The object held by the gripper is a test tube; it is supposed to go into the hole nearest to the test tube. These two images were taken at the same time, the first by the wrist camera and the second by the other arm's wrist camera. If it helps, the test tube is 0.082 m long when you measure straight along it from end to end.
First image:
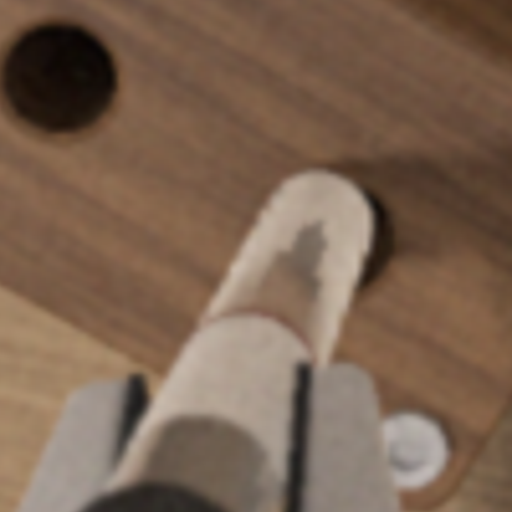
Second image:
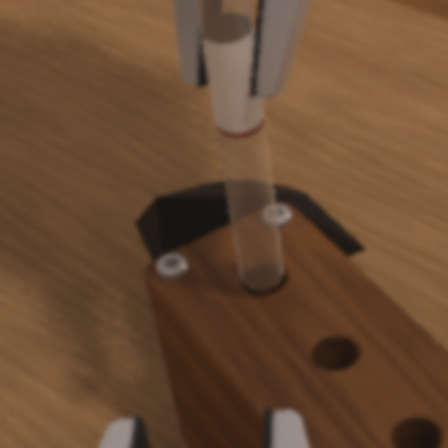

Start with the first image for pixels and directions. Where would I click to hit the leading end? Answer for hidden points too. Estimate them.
(318, 223)

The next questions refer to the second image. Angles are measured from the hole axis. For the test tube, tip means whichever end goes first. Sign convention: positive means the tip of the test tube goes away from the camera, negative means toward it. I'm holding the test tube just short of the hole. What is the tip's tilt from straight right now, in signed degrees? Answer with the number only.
5.0

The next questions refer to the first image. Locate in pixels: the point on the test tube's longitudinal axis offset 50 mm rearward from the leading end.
(226, 428)

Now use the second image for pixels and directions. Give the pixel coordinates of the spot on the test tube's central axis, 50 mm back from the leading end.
(233, 78)

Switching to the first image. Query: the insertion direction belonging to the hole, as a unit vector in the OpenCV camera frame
[0.00, -0.18, 0.98]

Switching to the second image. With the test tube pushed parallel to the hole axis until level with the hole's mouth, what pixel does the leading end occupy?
(263, 287)

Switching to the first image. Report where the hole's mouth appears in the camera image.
(337, 242)

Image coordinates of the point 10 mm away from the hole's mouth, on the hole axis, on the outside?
(330, 284)

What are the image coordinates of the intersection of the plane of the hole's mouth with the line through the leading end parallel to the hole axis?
(321, 210)

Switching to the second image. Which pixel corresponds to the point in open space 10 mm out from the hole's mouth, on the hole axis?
(259, 240)

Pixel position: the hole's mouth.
(263, 277)

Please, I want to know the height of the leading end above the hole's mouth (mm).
3.2 mm

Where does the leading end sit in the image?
(262, 275)

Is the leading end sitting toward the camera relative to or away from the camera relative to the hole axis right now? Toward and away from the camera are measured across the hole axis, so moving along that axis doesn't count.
toward

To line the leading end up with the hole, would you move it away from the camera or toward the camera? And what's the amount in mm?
away, 2.9 mm

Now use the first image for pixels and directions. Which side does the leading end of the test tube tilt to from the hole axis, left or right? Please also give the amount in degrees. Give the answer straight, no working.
right, 3.0 degrees
